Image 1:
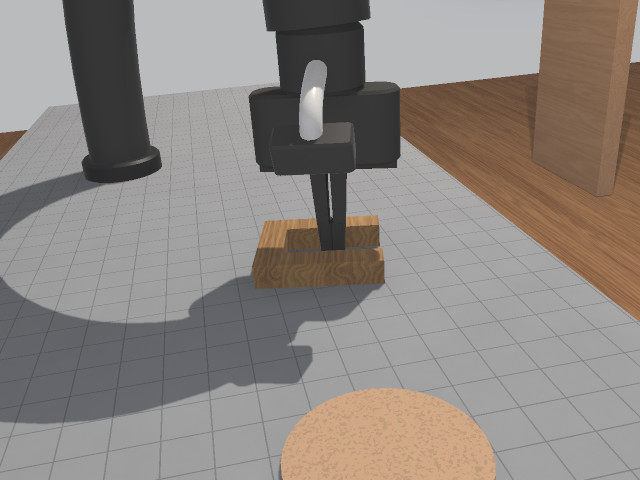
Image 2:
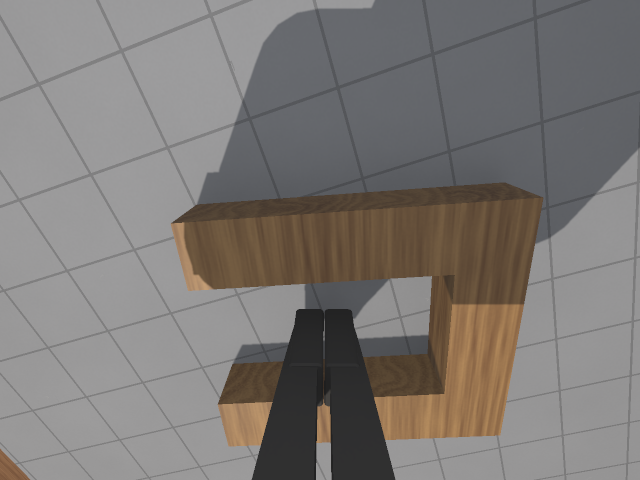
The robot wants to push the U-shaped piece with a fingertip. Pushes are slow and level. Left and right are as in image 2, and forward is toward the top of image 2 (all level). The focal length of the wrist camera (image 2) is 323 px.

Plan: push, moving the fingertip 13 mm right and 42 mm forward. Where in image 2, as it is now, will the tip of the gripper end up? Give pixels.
(369, 206)

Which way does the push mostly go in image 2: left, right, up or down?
up

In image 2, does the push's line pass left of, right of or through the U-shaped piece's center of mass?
Left of it

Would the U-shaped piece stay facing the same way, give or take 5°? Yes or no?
No

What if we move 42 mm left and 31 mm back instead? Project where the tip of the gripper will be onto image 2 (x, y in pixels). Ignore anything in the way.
(210, 396)

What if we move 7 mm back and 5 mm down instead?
(323, 335)
